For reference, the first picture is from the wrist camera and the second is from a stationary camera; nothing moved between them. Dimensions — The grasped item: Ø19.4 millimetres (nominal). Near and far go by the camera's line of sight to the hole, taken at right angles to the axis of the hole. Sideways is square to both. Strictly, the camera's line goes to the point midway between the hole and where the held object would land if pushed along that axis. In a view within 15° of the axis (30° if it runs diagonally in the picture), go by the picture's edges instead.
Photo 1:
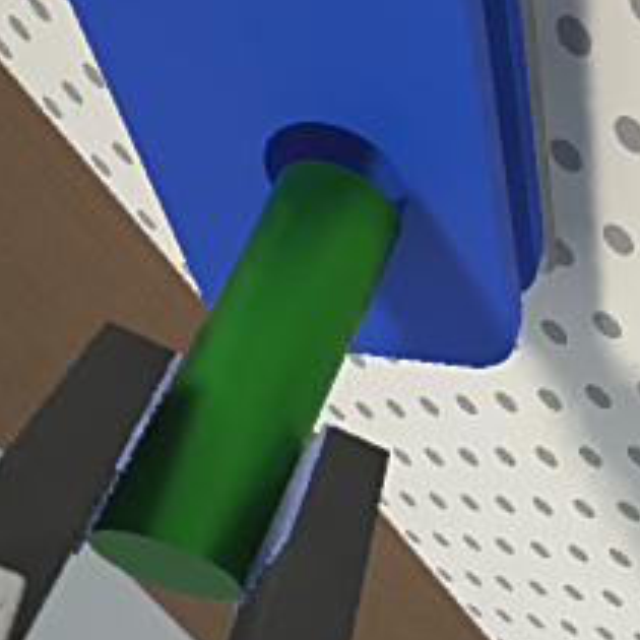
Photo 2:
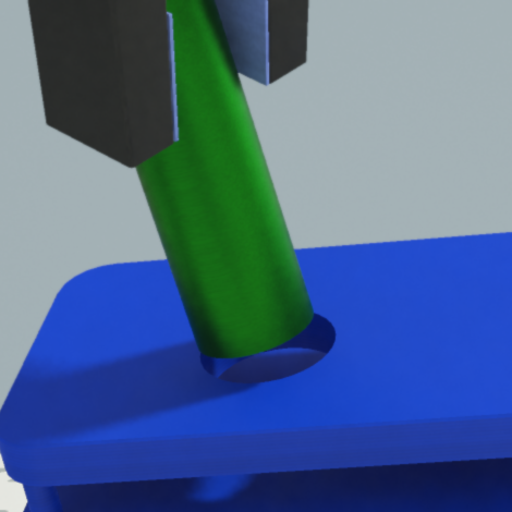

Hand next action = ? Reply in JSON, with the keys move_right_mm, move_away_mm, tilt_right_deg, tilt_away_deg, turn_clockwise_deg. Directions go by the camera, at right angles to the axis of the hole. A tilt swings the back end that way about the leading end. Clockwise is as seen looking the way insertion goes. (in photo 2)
{"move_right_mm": 1.4, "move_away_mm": 1.8, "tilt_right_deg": 5, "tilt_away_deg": -6, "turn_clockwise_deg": 0}
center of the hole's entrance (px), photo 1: (335, 181)
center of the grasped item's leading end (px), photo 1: (340, 206)
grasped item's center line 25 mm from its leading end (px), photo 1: (277, 336)
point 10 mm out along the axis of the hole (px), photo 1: (314, 224)
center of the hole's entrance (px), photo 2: (267, 345)
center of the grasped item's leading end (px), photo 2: (255, 328)
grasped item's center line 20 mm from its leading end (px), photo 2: (218, 216)
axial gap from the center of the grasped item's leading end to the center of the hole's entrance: 4.6 mm
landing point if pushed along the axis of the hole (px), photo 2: (260, 352)
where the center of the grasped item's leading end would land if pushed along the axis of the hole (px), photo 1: (349, 186)
